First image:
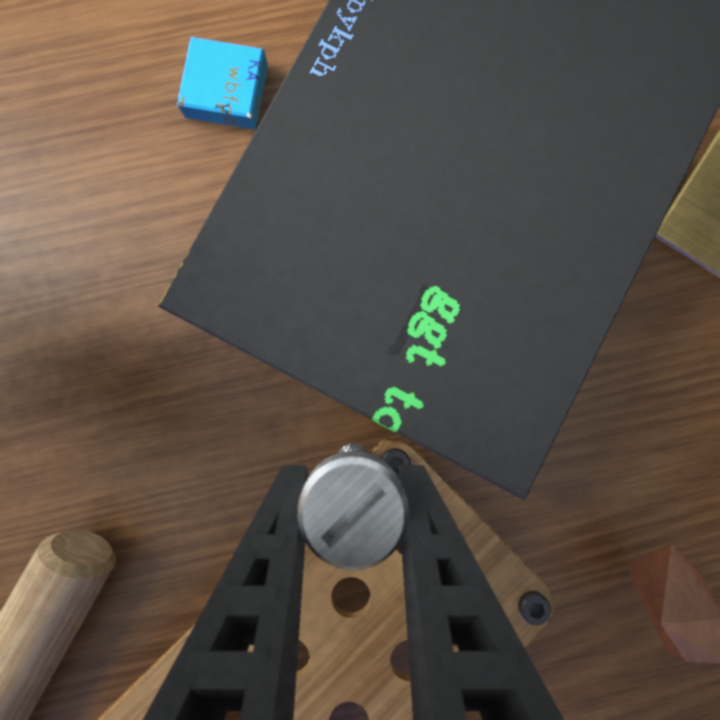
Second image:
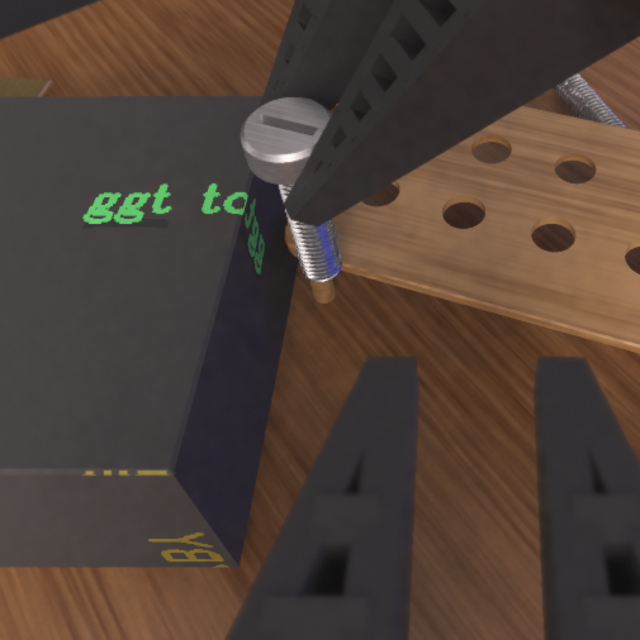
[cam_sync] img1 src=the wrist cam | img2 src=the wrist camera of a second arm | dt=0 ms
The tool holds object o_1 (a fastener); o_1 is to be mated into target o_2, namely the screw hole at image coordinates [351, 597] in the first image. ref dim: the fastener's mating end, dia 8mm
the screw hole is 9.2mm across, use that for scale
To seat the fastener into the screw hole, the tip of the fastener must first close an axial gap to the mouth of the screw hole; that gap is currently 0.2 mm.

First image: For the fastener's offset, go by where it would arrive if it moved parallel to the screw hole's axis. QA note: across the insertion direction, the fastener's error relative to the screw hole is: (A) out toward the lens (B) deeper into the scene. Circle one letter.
A
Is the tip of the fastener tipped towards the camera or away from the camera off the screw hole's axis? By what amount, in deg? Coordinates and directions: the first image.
0°
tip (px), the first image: (352, 460)
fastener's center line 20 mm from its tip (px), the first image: (353, 481)
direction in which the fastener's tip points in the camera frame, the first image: [0.00, 0.06, 1.00]
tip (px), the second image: (322, 266)
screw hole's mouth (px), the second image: (463, 211)
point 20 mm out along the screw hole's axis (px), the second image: (461, 144)
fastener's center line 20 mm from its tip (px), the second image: (305, 200)
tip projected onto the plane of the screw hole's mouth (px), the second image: (322, 267)
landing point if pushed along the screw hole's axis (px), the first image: (352, 460)
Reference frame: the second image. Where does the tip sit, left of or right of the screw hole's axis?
left
